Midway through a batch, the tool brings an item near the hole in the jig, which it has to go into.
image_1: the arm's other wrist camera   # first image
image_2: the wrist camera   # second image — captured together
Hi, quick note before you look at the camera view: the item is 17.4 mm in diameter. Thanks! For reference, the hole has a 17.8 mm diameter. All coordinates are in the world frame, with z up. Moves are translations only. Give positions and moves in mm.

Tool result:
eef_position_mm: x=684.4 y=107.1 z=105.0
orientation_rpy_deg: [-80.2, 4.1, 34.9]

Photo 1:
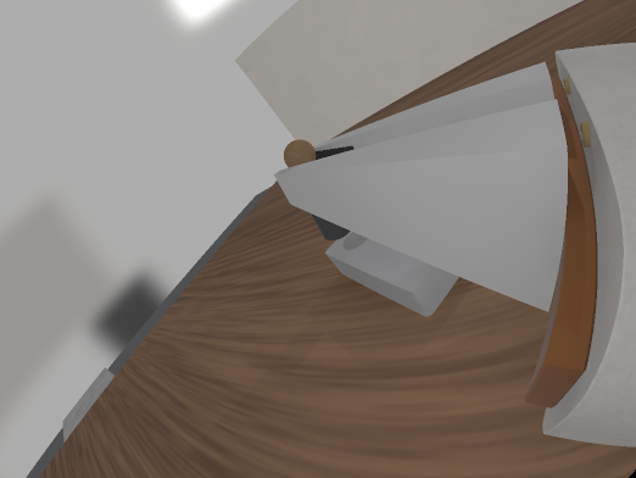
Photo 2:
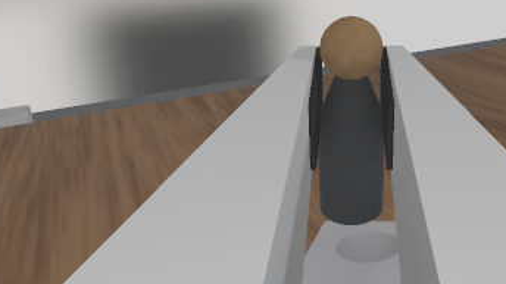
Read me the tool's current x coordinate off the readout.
684.4
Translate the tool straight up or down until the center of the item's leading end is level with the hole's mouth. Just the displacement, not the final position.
x=0.0 y=0.0 z=-9.9
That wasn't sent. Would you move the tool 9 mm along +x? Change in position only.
x=9.0 y=0.0 z=0.0
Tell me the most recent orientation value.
[-80.2, 4.1, 34.9]
